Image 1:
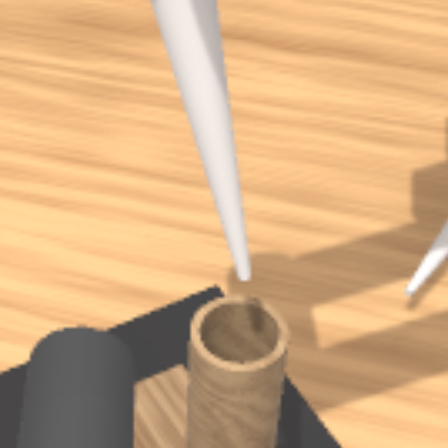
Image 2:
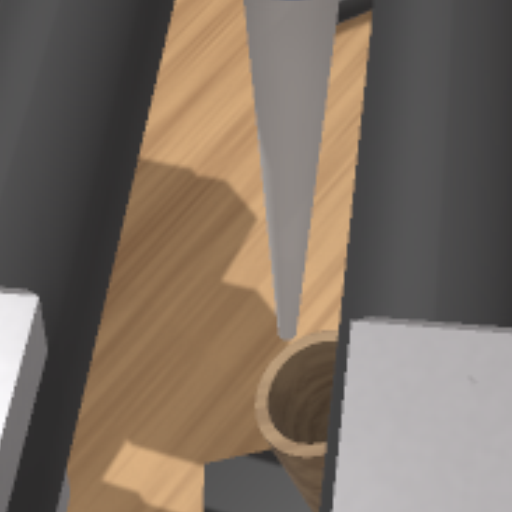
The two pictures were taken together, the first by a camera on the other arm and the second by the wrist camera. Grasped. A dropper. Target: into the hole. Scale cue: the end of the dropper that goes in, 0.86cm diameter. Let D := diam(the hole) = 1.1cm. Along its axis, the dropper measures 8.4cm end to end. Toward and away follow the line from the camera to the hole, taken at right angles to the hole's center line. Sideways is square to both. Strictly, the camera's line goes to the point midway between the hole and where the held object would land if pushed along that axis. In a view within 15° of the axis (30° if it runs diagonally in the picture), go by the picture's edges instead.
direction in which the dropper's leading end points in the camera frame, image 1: [0.25, 0.82, 0.52]
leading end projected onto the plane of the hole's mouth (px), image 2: [322, 394]
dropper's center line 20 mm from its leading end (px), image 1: [216, 145]
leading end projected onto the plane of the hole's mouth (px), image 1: [240, 329]
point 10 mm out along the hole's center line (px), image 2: [287, 336]
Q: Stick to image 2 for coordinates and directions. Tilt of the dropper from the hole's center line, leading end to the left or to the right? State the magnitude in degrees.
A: 19° left
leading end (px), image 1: [245, 276]
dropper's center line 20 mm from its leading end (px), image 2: [289, 185]
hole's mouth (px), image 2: [319, 391]
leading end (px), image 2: [287, 332]
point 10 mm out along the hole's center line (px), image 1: [243, 284]
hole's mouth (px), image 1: [239, 332]
